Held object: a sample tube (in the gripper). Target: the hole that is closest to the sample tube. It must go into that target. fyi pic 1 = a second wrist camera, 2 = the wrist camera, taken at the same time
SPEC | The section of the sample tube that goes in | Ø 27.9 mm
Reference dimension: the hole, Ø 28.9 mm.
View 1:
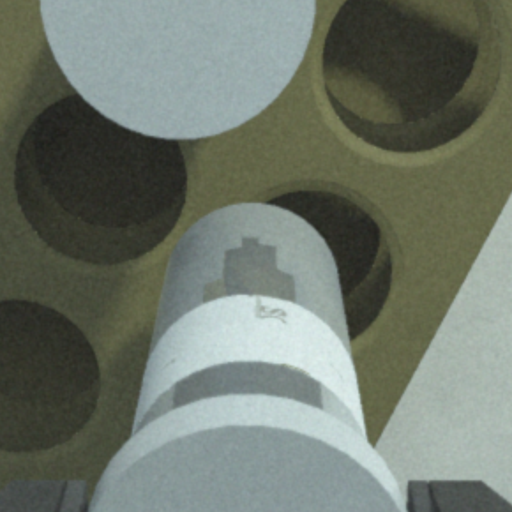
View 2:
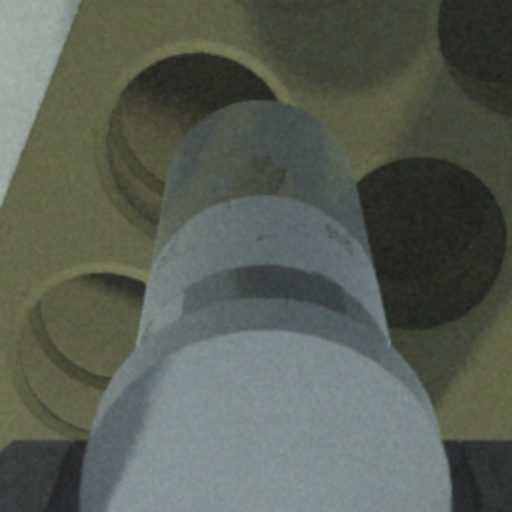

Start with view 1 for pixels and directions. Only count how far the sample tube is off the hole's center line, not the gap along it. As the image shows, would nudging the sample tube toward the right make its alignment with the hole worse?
No
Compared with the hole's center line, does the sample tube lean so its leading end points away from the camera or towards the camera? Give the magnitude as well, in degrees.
0°
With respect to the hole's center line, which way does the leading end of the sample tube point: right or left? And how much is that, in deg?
0°
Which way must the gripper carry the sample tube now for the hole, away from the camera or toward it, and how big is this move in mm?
Away from the camera, 3.5 mm.
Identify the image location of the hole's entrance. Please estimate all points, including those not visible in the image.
(308, 275)
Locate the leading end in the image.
(251, 288)
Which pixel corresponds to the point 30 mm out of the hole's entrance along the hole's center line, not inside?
(315, 331)
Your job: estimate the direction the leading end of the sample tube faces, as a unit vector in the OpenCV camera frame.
[0.01, -0.44, 0.90]
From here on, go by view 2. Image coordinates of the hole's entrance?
(198, 148)
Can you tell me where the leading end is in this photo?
(260, 194)
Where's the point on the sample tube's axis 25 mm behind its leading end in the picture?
(261, 246)
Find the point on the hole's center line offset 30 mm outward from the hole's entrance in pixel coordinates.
(190, 200)
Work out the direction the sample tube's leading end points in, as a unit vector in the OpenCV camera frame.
[-0.01, -0.46, 0.89]
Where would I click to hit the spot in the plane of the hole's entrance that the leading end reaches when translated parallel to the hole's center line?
(260, 165)
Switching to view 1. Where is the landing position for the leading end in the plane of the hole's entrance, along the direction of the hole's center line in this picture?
(251, 260)
